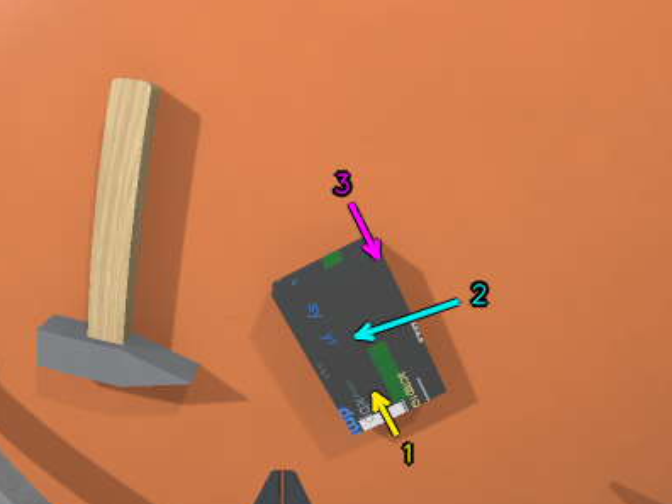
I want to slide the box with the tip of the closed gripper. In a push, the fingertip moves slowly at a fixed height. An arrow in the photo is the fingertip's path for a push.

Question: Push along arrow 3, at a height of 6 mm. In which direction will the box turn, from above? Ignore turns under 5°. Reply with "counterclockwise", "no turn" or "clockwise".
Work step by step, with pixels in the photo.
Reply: The push goes from (351, 205) to (377, 256).
In the photo, it goes mostly down.
The center of mass is at (362, 339). Projected to the push's height, it's at (360, 334).
The push's line passes right of the center of mass.
Pushing down, right of the center of mass, turns it clockwise.
Answer: clockwise
